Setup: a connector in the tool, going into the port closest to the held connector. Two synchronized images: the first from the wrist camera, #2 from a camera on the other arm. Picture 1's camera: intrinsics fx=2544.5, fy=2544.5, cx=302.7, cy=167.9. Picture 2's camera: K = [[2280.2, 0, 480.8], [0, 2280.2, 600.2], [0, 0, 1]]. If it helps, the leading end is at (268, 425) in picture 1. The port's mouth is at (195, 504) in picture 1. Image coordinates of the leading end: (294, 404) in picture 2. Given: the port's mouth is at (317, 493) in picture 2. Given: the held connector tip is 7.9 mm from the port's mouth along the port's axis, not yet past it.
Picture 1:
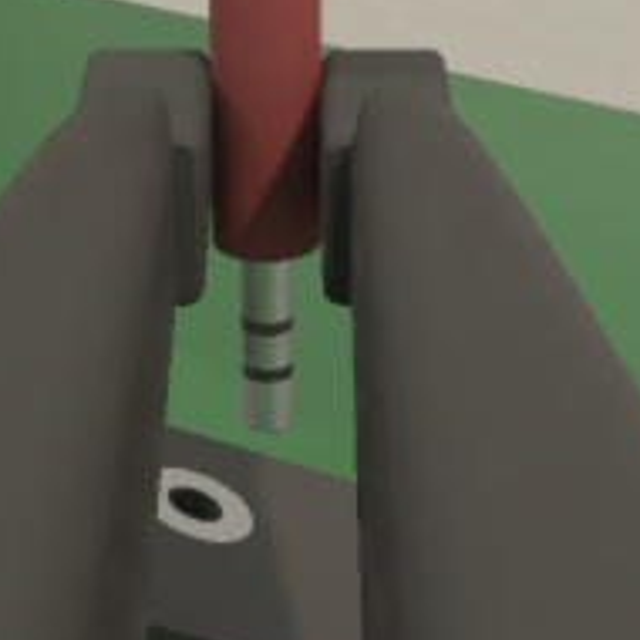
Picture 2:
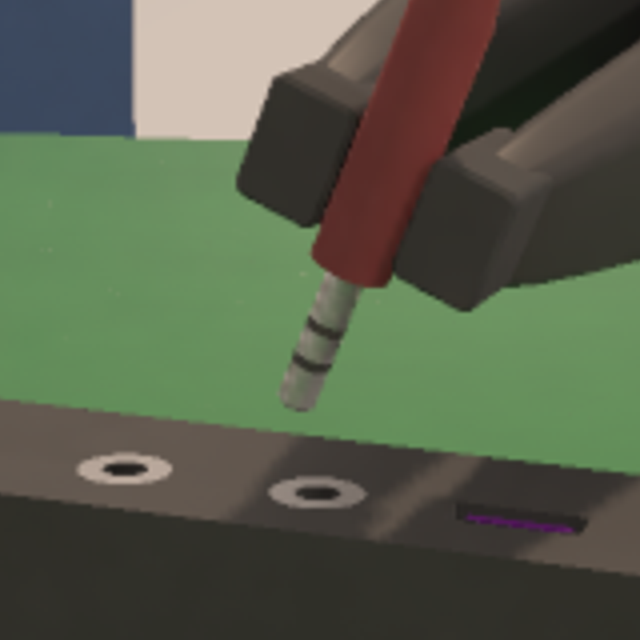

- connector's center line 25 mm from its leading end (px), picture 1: (266, 86)
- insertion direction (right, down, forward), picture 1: [-0.36, 0.86, 0.37]

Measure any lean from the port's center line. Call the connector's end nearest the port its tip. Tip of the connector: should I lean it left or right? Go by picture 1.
Left.

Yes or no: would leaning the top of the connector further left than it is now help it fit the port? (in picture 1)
no
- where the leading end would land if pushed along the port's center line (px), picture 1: (227, 517)
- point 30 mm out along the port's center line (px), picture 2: (323, 157)
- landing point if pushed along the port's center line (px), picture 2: (293, 488)
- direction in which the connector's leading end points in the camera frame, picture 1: [0.00, 0.92, 0.38]
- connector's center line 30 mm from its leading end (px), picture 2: (418, 97)
